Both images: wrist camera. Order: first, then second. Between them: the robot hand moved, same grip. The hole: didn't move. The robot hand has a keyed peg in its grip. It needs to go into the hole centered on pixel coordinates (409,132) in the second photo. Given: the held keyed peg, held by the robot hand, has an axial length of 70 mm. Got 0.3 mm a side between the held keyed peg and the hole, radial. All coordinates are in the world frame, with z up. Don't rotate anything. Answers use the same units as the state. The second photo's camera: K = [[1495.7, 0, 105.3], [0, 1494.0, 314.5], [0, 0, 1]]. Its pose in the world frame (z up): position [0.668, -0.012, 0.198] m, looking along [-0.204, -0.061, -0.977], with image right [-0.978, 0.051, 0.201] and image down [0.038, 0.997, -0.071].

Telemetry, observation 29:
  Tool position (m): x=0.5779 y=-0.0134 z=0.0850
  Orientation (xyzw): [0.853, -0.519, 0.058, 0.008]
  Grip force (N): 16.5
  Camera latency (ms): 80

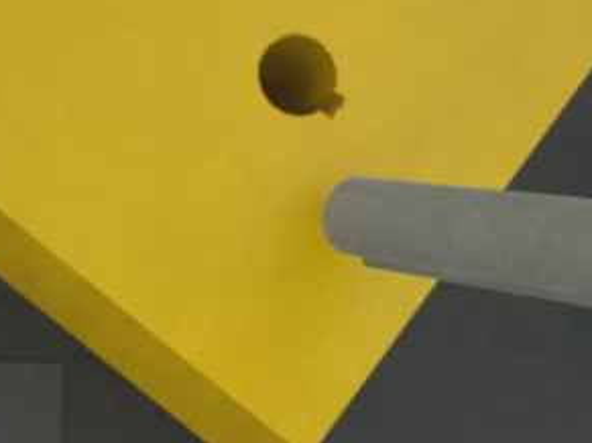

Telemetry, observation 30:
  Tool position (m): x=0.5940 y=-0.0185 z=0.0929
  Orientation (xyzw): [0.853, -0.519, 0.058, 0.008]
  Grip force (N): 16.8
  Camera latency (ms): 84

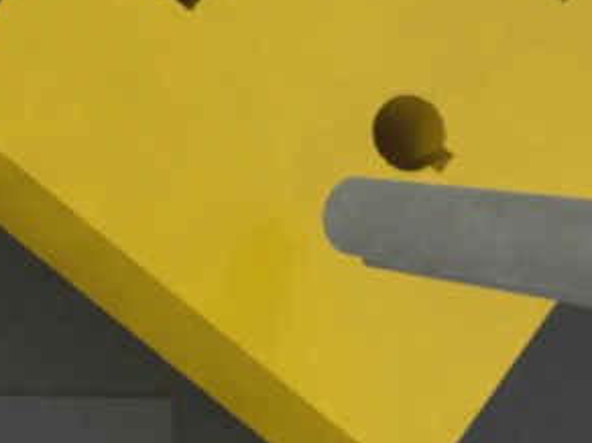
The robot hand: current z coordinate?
0.0929

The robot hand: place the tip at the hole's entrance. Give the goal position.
x=0.5811 y=-0.0298 z=0.0799

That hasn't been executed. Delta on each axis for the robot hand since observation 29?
x=0.0161 y=-0.0051 z=0.0079

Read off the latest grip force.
16.8 N

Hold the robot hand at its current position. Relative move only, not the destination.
x=0.0000 y=0.0000 z=0.0000
